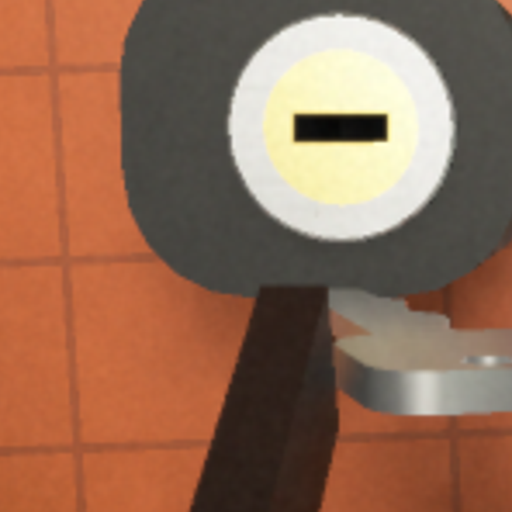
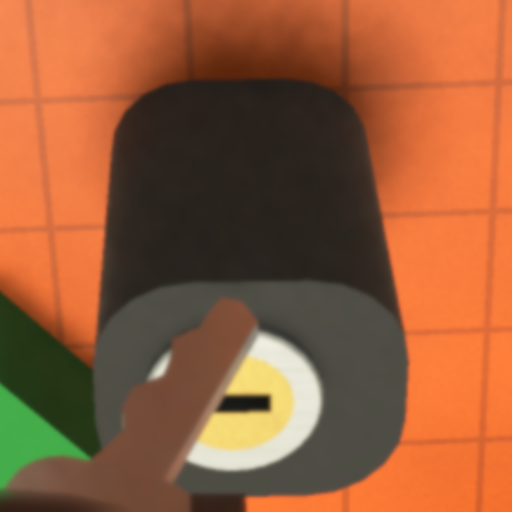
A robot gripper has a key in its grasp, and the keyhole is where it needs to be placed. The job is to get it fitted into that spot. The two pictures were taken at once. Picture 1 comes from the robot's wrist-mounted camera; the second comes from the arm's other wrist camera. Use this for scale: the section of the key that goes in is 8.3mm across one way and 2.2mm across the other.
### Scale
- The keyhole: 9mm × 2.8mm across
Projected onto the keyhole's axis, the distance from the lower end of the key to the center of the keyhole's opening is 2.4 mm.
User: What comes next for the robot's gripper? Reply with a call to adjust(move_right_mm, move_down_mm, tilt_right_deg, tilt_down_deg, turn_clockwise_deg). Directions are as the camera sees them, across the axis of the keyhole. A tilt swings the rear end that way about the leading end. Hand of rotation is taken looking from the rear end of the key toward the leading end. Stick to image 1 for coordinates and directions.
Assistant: adjust(-0.4, -15.8, -21, -4, -1)
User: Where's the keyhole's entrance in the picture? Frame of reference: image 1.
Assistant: (340, 127)
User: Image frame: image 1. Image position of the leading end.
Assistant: (343, 300)
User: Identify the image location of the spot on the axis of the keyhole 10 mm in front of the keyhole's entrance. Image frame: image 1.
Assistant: (324, 127)
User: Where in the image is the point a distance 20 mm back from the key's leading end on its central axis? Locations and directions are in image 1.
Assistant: (399, 331)
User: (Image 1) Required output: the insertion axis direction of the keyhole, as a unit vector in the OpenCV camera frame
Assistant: [0.00, -0.09, 1.00]
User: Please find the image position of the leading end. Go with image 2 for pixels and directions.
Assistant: (231, 307)
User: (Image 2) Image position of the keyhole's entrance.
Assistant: (233, 403)
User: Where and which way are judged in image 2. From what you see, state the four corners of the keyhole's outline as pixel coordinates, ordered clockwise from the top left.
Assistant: (195, 394), (271, 393), (271, 412), (195, 413)
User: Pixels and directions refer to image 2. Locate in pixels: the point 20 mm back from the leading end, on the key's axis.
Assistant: (164, 412)
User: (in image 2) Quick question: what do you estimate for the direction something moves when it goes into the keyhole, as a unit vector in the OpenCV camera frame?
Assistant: [-0.02, -0.43, 0.90]
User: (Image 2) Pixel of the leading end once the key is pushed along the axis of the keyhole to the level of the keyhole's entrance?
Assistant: (230, 294)
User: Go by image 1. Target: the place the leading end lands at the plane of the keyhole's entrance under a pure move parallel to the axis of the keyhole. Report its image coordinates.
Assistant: (347, 298)
